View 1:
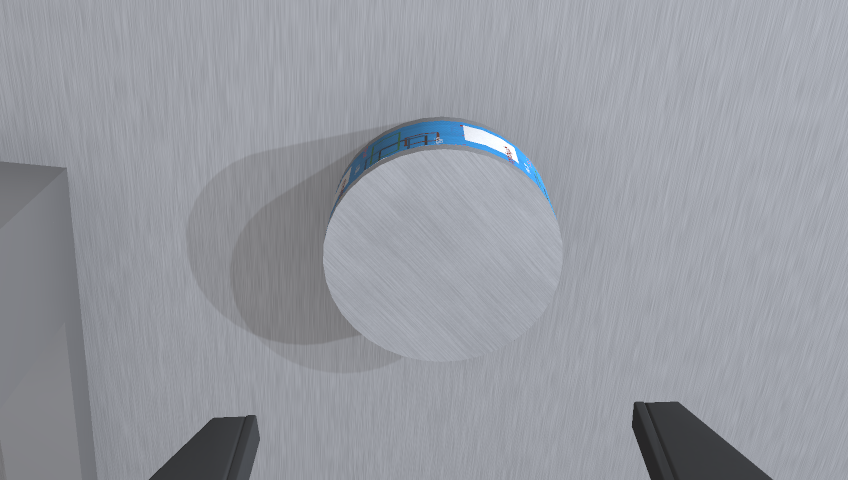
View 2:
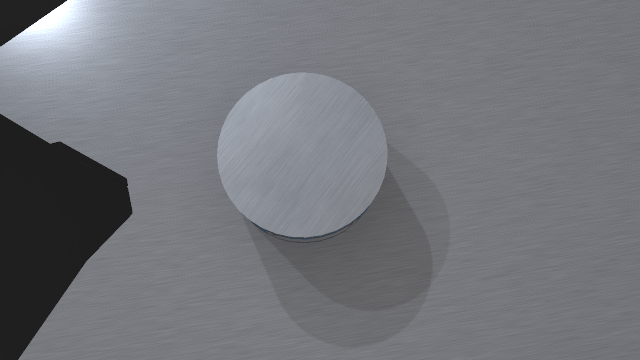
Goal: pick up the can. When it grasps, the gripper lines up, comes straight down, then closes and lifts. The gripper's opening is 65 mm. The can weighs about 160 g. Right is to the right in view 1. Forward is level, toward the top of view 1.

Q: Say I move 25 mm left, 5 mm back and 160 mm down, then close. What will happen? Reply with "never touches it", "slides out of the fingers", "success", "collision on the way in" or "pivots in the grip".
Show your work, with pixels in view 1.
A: Open fingertips: (272, 143) and (455, 135)
Their height above the table: 16 mm
Way in: a finger hits the can at (459, 160).
Answer: collision on the way in

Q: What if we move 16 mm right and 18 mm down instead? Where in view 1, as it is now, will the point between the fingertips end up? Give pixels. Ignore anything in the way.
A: (525, 360)

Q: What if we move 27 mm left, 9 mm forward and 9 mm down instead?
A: (292, 345)

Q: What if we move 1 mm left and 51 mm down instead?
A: (434, 277)

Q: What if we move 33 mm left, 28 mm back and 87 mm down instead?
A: (320, 300)
